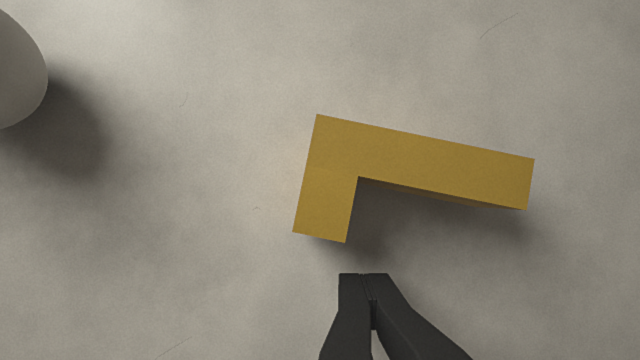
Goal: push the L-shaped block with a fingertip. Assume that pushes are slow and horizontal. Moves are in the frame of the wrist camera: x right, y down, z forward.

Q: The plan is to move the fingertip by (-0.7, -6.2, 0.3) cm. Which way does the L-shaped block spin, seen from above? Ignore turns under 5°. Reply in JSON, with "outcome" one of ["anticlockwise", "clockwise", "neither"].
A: {"outcome": "clockwise"}
